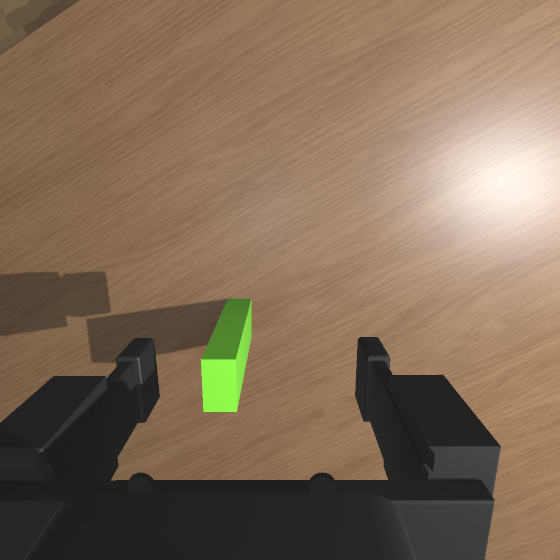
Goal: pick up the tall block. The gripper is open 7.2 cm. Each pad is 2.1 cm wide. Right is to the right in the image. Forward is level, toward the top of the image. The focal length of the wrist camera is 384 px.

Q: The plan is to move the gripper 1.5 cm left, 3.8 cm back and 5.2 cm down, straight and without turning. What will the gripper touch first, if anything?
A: Nothing

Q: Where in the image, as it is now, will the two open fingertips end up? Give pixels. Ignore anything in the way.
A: (167, 385) and (305, 385)

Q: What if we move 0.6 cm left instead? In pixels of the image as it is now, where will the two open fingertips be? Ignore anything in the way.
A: (140, 368) and (338, 367)

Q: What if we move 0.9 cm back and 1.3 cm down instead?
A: (169, 372) and (349, 372)

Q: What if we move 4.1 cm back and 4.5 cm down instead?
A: (192, 399) and (335, 398)

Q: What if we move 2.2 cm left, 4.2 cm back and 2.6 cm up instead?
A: (75, 523) and (295, 523)

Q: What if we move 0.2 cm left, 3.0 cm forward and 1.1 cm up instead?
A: (131, 298) and (359, 297)

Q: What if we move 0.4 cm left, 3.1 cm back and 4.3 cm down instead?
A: (182, 383) and (328, 383)

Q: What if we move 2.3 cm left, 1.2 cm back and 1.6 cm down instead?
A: (117, 376) and (292, 376)
